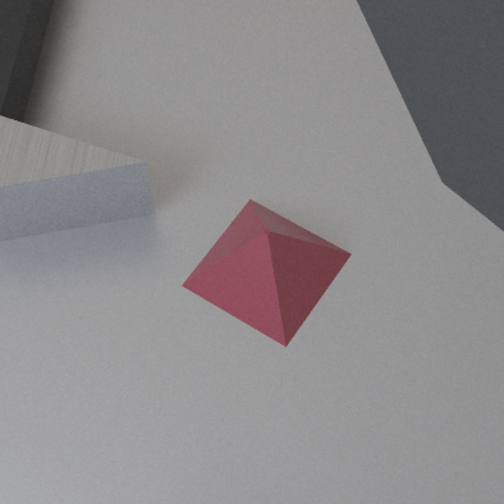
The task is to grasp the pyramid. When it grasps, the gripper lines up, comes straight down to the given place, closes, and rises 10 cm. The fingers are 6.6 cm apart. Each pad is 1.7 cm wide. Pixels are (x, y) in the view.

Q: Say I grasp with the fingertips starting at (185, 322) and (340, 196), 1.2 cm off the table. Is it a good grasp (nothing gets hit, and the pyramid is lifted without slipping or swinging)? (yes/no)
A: no
